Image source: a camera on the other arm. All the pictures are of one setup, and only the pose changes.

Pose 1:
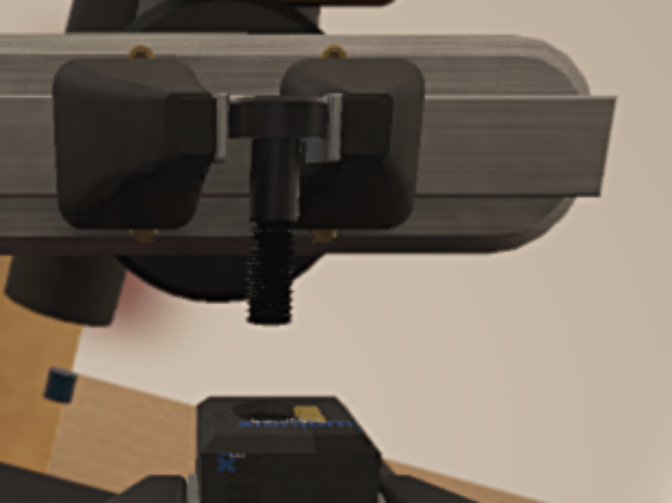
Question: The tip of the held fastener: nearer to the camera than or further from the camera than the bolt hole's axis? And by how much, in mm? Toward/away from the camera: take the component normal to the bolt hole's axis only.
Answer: 0.0 mm
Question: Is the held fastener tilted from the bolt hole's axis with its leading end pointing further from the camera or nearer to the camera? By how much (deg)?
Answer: 0°
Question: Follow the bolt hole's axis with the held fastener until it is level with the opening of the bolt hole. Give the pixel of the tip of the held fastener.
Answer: (265, 410)

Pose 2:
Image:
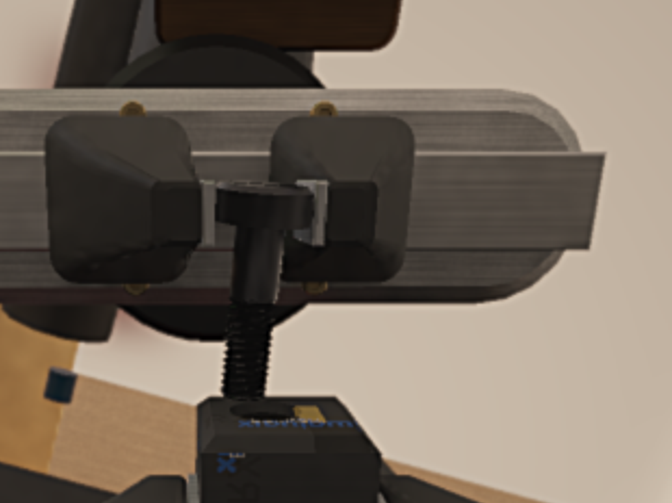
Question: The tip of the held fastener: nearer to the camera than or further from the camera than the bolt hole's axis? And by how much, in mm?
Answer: 1.2 mm nearer
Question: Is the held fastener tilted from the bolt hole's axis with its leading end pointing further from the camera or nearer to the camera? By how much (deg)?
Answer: 4° further
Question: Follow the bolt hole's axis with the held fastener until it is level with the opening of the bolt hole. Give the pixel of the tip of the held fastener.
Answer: (242, 412)

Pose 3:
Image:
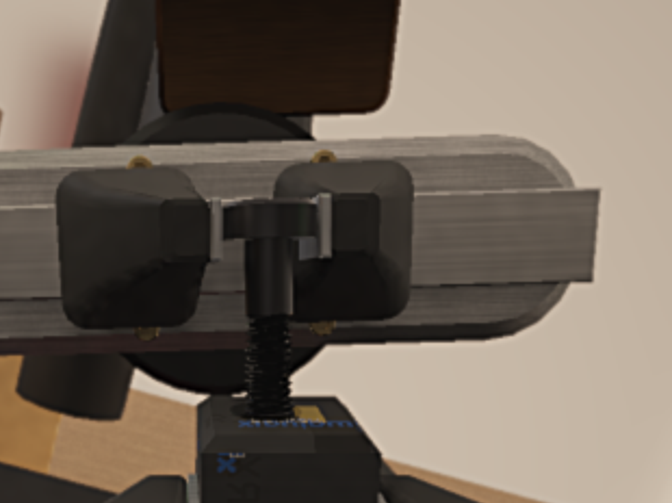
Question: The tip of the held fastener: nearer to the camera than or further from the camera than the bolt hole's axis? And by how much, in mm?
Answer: 3.1 mm nearer
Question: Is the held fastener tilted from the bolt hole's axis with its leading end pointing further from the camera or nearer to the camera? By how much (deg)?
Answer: 6° nearer
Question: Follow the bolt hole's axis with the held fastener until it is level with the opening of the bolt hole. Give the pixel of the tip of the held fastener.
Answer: (269, 417)

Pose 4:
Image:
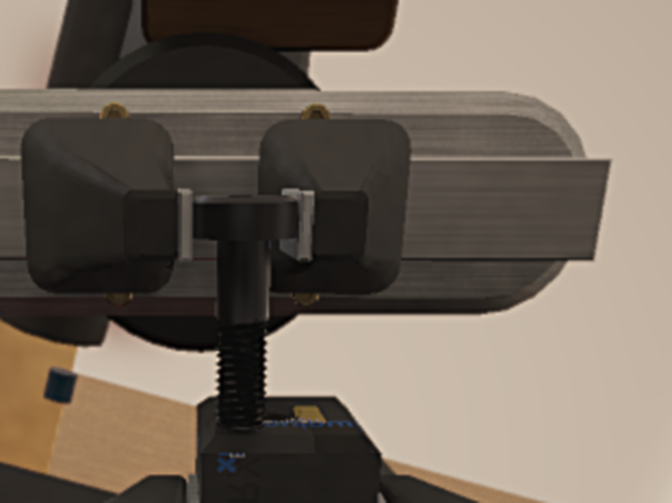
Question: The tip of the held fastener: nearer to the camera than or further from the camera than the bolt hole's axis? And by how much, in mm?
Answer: 10.4 mm nearer
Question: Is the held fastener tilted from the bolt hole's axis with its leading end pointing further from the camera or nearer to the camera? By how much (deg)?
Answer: 0°
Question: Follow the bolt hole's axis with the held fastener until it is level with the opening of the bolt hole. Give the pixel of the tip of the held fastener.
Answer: (240, 434)
